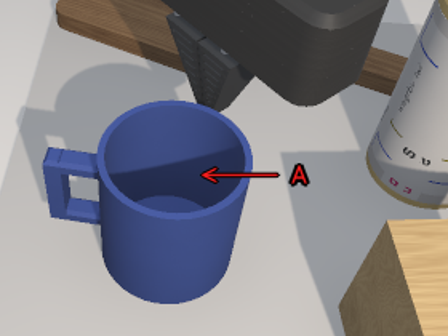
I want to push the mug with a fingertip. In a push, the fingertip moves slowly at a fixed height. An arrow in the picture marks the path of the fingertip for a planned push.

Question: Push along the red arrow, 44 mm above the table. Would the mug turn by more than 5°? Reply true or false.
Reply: true
